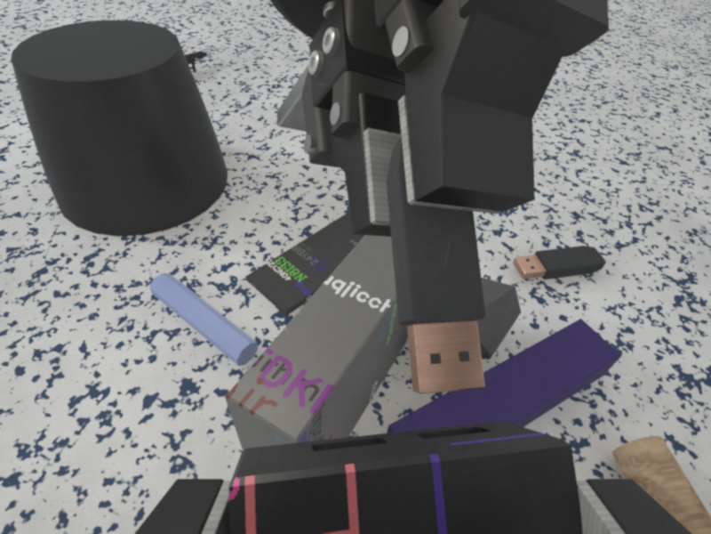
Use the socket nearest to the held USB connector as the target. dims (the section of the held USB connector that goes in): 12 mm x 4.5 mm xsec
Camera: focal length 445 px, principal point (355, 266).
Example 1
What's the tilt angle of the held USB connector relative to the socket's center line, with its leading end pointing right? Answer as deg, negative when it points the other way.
0
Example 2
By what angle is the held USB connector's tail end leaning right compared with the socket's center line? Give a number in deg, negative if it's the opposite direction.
0
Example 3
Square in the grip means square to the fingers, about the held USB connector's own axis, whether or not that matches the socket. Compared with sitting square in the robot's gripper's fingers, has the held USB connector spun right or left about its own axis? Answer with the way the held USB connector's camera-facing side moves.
Left
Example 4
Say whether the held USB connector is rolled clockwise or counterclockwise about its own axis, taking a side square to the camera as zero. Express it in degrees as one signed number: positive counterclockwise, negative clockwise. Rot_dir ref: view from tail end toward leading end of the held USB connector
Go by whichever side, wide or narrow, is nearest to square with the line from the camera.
21
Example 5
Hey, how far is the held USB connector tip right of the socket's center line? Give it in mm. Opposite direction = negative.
0
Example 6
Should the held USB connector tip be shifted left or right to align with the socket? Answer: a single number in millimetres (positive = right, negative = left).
0
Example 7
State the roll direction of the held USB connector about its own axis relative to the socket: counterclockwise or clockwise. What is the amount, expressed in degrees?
0°
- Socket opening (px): (453, 432)
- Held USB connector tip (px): (448, 390)
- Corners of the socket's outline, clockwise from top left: (415, 433), (480, 426), (492, 431), (423, 439)
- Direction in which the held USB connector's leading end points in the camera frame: [0.07, 0.98, -0.18]
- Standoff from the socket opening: 7 mm
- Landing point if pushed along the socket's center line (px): (452, 432)
